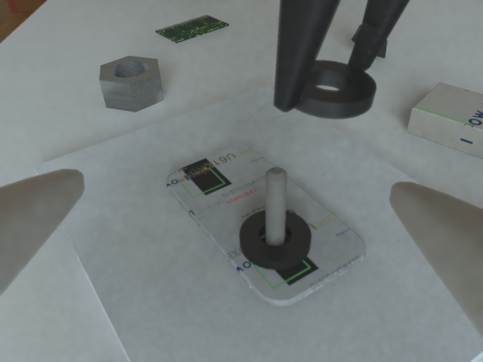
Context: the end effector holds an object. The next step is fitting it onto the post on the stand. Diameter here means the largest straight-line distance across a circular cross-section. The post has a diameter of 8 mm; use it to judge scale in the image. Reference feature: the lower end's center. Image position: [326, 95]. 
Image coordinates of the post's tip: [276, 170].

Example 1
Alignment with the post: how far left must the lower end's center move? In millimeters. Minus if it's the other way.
15.5
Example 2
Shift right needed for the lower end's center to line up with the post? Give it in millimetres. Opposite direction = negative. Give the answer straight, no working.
-15.5
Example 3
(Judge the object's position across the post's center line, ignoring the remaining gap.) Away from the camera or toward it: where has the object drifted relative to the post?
Away from it
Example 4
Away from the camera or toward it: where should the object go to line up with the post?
Toward it
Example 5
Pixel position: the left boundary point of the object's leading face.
[280, 90]
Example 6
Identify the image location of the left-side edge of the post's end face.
[270, 170]
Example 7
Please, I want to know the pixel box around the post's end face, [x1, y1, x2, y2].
[270, 166, 282, 174]
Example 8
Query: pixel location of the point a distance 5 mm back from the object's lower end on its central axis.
[328, 81]
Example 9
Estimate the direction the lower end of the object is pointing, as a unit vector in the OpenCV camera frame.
[-0.05, 0.77, 0.63]
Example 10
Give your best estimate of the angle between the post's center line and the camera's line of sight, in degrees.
52 degrees
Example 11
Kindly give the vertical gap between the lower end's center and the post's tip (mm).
30.2 mm
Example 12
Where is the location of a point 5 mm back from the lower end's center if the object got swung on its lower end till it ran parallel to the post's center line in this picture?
[327, 81]
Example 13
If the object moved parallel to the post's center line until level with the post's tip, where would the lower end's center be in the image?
[319, 168]
